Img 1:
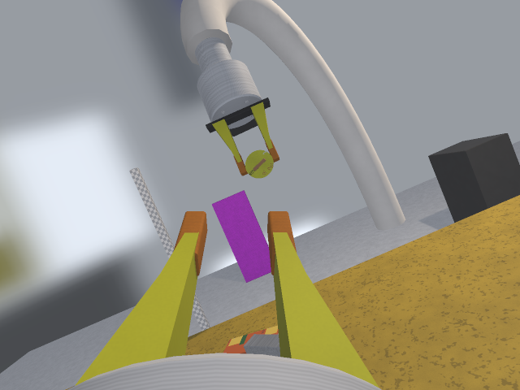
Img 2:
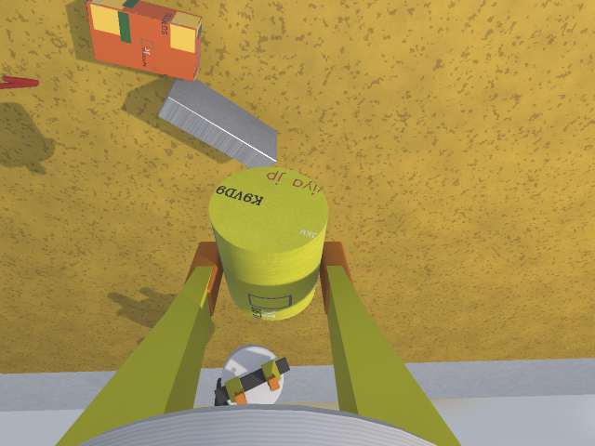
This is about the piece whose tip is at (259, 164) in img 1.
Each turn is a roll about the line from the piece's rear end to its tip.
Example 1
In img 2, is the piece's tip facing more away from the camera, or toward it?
away

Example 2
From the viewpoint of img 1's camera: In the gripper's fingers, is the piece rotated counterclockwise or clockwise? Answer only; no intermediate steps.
counterclockwise

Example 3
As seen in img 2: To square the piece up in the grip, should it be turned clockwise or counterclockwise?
counterclockwise

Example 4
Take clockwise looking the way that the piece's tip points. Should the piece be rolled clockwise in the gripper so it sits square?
no

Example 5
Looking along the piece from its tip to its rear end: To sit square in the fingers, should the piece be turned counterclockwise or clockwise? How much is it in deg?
clockwise, 20 degrees
